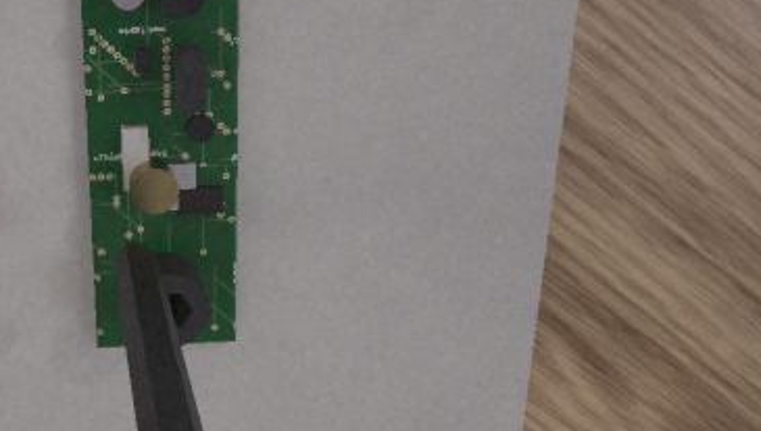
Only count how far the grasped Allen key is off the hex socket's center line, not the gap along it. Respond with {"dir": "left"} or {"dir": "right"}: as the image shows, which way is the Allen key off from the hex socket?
{"dir": "left"}
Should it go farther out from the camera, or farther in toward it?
Farther out from the camera, 13.9 mm.
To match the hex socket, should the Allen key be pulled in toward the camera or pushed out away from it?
Pushed out
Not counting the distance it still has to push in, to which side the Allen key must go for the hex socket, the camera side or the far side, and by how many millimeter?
To the far side, 13.9 mm.
